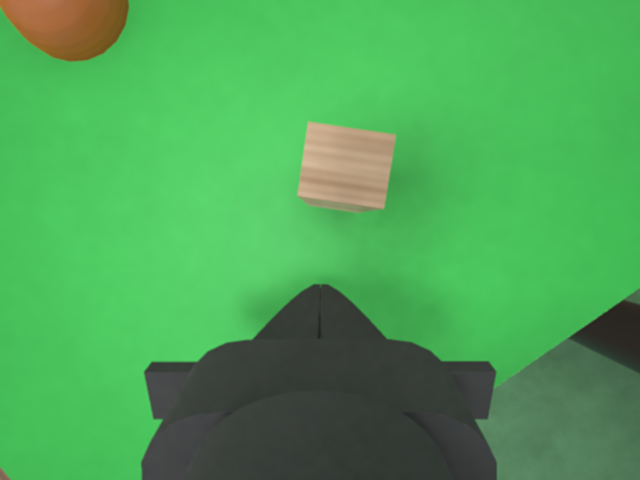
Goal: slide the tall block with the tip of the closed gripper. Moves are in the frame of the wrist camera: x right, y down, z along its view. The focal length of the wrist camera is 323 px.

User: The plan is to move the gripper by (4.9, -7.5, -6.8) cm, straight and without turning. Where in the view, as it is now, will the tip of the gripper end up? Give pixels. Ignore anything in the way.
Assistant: (474, 99)

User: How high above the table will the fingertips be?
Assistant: 8.3 cm

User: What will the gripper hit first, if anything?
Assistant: The tall block

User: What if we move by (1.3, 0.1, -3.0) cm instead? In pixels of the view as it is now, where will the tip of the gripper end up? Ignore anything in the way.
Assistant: (350, 311)

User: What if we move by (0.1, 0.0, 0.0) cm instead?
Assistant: (323, 297)

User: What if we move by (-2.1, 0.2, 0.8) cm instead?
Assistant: (282, 297)
